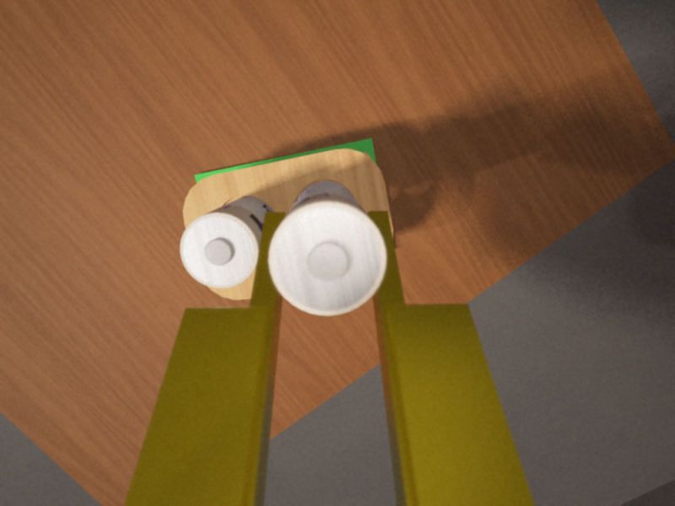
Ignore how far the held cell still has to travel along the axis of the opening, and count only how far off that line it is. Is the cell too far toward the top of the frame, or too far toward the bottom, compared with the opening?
Too far toward the top
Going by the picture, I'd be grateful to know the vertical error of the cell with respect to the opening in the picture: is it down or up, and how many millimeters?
Up, 0.8 mm
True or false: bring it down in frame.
True
